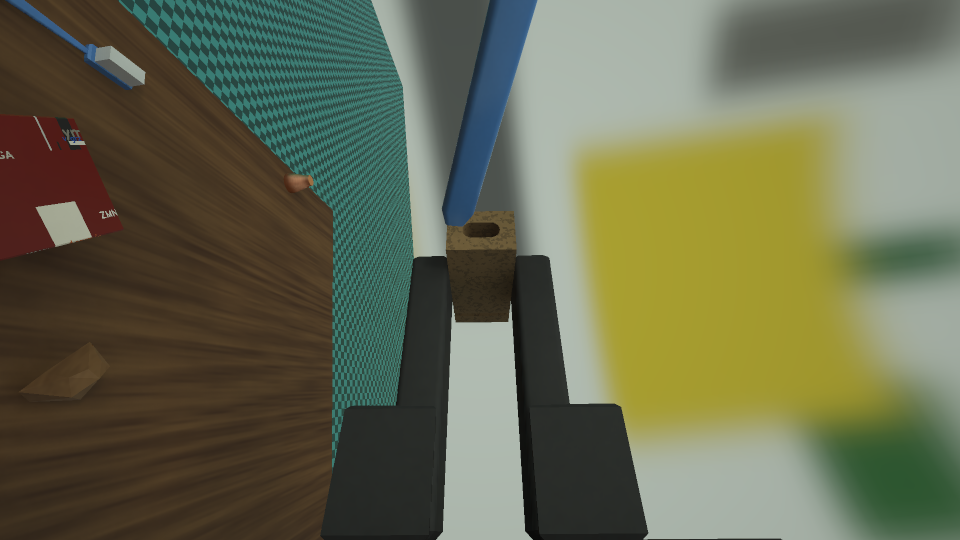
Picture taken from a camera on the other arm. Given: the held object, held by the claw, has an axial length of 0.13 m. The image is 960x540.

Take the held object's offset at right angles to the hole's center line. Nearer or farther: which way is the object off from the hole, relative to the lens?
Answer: Nearer
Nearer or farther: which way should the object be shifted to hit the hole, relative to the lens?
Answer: Farther
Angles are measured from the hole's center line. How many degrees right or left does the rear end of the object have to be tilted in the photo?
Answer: 16° left.
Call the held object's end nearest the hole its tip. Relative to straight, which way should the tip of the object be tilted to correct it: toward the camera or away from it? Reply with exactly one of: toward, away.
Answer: away
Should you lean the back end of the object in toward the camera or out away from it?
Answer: toward
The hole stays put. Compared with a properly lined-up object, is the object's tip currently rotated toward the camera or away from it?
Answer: The tip is rotated 13° toward the camera.
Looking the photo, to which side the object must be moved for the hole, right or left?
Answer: Right
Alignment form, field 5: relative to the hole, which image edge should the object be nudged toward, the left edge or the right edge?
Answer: Right edge
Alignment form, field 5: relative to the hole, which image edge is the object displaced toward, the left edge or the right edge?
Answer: Left edge
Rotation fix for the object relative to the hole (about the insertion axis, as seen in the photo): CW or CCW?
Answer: CW
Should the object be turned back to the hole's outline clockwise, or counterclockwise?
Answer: clockwise
